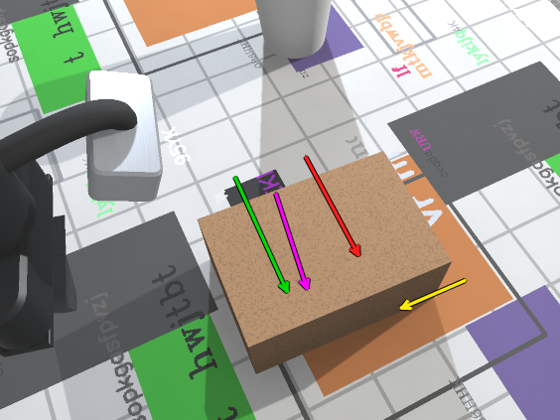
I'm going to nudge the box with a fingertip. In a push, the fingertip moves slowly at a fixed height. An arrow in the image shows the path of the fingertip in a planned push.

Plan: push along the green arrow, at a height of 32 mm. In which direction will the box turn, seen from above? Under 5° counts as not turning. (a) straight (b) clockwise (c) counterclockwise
c
